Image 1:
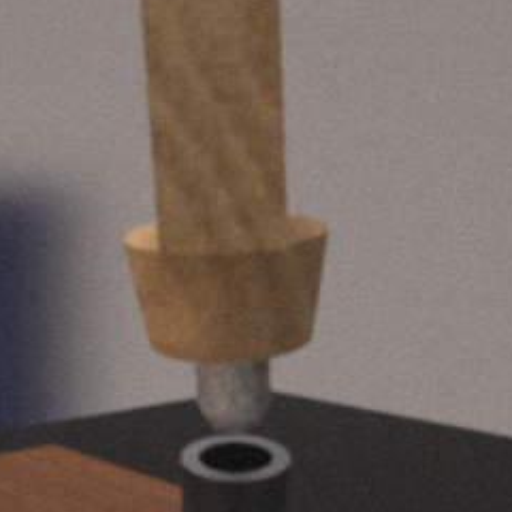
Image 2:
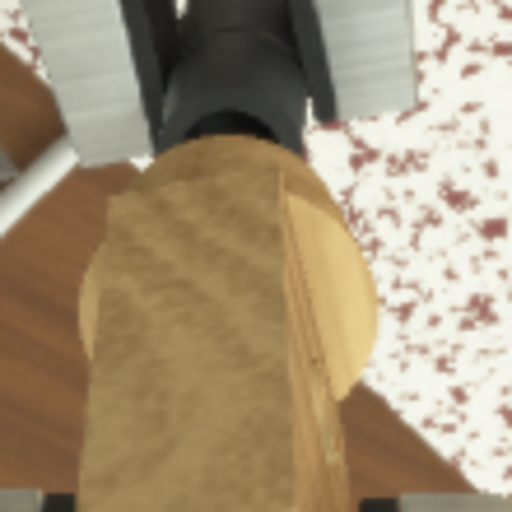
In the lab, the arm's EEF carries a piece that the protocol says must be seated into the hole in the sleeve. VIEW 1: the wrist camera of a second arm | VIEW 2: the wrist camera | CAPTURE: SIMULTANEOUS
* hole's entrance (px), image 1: (235, 456)
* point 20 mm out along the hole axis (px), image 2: (212, 311)
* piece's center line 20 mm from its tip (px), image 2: (228, 337)
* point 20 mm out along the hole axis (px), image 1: (236, 237)
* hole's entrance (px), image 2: (230, 155)
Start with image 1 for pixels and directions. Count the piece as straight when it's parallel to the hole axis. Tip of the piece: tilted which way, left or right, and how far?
3° to the right
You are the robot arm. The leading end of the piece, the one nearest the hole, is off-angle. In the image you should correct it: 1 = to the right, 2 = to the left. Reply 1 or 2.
2
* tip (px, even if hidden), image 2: (228, 174)
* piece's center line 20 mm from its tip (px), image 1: (223, 203)
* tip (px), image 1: (235, 428)
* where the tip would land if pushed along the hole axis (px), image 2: (230, 155)
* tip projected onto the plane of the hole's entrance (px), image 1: (235, 457)
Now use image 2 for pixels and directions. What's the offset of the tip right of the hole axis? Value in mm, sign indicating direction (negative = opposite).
0.0
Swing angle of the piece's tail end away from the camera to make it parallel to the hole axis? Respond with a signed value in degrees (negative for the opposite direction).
0
